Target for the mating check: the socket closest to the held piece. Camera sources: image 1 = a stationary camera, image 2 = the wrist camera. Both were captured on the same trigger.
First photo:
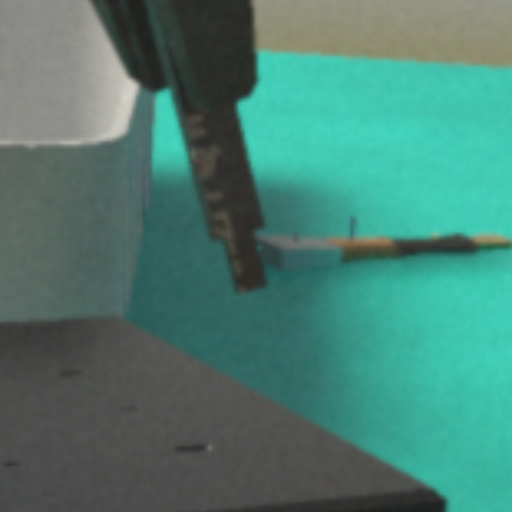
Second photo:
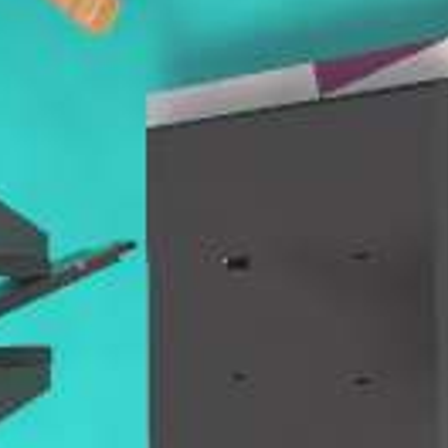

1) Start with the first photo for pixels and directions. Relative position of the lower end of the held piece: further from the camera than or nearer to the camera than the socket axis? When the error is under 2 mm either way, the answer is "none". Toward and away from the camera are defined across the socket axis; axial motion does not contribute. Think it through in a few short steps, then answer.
The first photo: tip at x=252, y=290, socket at x=192, y=448
The second photo: tip at x=125, y=244, socket at x=237, y=262
Let g be the gap along the axis, d the offset away from the first photo's camera, and s the offset to the right in the first photo
s ≈ 6.0 mm
In the first photo it looks 20.0 mm out along the axis: 0.96 g + 0.28 d = 20.0
In the second photo it looks -2.2 mm across the axis (down is positive): 0.92 d - 0.4 s = -2.2
Solving: g = 20.8 mm, d = 0.2 mm
So: none
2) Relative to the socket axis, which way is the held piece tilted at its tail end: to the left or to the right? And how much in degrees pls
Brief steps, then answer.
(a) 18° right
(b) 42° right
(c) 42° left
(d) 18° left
Tip at x=252, y=290
20 mm back along its center line: x=212, y=134
If it were straight, that would be at x=263, y=132
The difference has a component of 49.8 px to the left
At about 8.18 px/mm, that's 49.8 / 8.18 = 6.1 mm
Its tail end leans asin(6.1 / 20) = 18° that way, so its tip points to the right
So: d
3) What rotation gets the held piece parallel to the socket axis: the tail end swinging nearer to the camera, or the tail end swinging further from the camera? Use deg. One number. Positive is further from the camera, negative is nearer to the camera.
-8
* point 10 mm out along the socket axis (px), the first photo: x=197, y=371
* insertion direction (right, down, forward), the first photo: [-0.09, 0.98, 0.17]
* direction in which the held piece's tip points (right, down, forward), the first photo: [0.23, 0.97, 0.07]
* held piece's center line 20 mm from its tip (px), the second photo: x=54, y=275
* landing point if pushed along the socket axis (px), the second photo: x=212, y=249
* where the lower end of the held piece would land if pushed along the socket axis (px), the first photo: x=241, y=450
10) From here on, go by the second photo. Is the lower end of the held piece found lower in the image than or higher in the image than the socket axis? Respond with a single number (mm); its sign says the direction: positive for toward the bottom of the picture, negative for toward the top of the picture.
-2.2
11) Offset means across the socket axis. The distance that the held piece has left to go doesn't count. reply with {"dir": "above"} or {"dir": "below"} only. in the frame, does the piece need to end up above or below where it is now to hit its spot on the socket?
{"dir": "below"}
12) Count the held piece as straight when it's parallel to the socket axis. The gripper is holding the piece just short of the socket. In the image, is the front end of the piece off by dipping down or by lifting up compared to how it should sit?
up
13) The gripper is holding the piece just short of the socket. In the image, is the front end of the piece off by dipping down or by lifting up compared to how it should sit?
up
